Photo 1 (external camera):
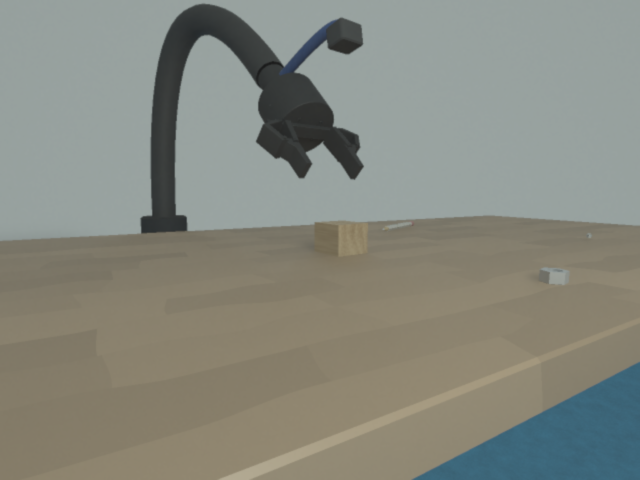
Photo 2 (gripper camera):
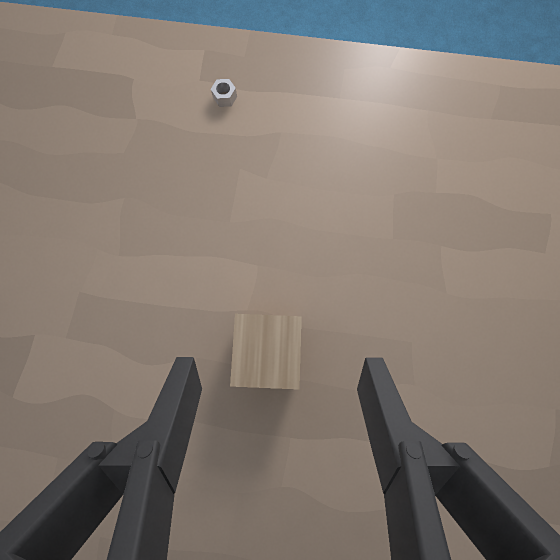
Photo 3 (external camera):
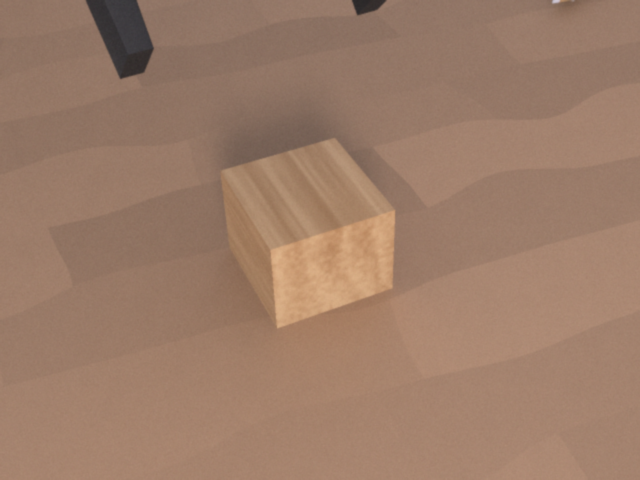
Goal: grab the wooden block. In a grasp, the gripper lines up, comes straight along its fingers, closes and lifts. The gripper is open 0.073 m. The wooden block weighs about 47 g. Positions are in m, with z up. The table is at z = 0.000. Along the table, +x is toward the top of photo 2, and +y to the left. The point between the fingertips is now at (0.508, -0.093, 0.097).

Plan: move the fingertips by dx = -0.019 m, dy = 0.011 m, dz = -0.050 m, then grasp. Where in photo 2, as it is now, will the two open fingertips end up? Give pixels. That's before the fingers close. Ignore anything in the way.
(202, 392) and (321, 392)

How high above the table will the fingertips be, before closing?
0.048 m

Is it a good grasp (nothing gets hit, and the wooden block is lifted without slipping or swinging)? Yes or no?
No

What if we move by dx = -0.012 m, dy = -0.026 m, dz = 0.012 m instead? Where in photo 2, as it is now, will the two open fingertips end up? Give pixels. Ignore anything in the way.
(254, 410) and (435, 410)
